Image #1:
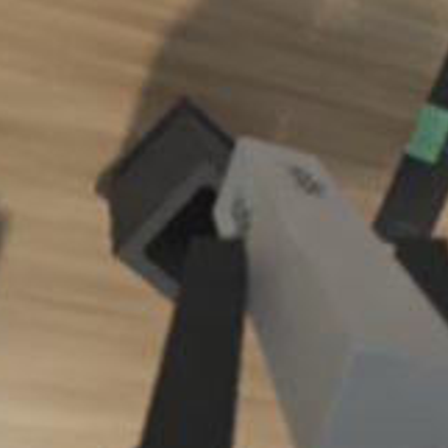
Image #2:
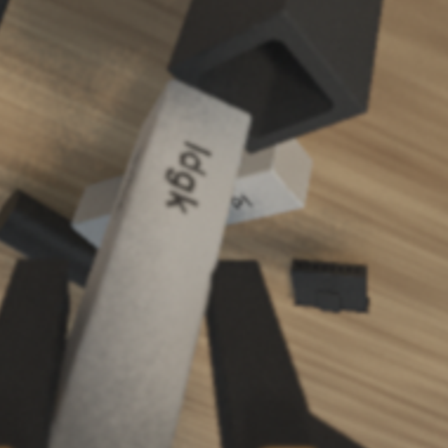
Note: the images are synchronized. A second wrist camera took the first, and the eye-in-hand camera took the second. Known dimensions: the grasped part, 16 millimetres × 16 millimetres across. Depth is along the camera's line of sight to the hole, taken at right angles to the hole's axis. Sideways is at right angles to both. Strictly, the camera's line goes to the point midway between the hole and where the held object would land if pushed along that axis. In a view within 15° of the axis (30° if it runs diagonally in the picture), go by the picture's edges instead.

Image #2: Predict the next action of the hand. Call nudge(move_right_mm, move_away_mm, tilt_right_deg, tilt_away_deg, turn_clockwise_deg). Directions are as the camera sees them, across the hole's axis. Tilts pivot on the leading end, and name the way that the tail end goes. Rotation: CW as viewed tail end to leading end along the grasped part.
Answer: nudge(10.3, -11.4, -1, 1, 26)
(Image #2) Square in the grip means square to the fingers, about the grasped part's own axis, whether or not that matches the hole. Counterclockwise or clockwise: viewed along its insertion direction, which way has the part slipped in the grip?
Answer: It has slipped clockwise in the grip.
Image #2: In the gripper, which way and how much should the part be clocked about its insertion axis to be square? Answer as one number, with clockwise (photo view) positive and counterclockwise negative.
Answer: -20°
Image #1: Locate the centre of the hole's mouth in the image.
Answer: (206, 245)
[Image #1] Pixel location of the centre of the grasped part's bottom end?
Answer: (265, 185)
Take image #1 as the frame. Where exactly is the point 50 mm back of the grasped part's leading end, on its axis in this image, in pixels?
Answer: (339, 321)
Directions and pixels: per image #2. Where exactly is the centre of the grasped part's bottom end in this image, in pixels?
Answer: (194, 121)
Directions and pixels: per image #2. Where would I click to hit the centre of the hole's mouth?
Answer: (264, 92)
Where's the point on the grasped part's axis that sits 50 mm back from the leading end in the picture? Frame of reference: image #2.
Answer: (119, 372)
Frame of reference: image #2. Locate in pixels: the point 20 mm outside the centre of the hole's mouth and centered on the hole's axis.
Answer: (241, 185)
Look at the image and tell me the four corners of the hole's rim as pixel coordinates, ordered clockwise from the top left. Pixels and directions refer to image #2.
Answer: (192, 77), (278, 35), (338, 108), (253, 140)
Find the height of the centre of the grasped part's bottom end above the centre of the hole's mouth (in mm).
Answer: 0 mm
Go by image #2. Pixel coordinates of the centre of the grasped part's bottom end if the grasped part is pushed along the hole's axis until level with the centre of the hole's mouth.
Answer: (194, 120)
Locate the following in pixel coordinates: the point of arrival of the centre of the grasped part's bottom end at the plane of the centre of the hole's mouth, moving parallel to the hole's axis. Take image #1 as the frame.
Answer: (265, 185)
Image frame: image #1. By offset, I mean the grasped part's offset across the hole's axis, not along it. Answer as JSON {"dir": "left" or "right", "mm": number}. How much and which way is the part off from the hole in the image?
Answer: {"dir": "right", "mm": 14}
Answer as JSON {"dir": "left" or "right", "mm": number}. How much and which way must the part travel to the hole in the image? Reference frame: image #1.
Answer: {"dir": "left", "mm": 14}
